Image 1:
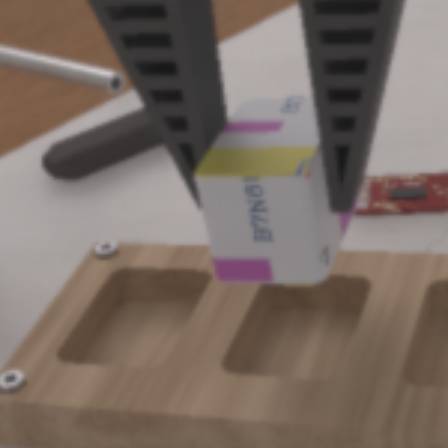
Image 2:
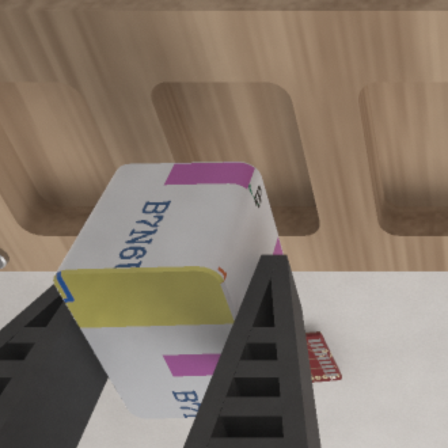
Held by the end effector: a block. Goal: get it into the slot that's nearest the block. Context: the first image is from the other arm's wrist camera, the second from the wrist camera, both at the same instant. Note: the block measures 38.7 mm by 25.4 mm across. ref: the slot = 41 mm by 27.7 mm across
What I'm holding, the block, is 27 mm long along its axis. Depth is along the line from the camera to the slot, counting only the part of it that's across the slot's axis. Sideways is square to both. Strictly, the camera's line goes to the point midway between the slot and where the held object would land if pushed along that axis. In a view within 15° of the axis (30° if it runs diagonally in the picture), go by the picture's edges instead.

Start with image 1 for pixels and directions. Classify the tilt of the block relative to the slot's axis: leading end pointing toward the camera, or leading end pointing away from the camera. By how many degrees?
1 degree toward

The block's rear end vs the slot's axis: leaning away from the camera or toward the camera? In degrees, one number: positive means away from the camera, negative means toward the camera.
+1

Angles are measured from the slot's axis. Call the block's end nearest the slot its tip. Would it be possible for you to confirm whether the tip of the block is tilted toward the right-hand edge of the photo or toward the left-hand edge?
It is tilted toward the right-hand edge.

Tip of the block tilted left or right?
Right

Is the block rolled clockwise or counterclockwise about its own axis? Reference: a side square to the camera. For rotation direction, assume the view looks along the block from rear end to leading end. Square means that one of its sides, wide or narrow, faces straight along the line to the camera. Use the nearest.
clockwise

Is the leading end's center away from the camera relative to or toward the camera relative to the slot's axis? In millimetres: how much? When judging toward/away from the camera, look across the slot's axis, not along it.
2.0 mm away

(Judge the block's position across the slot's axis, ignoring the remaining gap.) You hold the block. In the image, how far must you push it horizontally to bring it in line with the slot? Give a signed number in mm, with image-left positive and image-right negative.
+0.7 mm
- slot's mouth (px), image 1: (299, 322)
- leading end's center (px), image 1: (290, 238)
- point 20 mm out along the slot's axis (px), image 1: (288, 246)
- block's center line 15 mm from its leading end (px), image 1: (279, 180)
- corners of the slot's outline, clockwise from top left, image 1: (266, 272), (375, 276), (338, 381), (216, 372)
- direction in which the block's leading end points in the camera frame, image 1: [0.17, 0.94, 0.30]
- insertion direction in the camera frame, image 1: [0.14, 0.94, 0.31]
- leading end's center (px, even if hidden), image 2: (213, 241)
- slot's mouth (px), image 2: (241, 165)
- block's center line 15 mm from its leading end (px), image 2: (191, 299)
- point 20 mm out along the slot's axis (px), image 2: (212, 229)
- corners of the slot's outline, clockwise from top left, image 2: (144, 81), (287, 81), (323, 236), (202, 236)
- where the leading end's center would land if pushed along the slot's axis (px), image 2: (243, 173)
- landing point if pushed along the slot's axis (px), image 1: (301, 317)
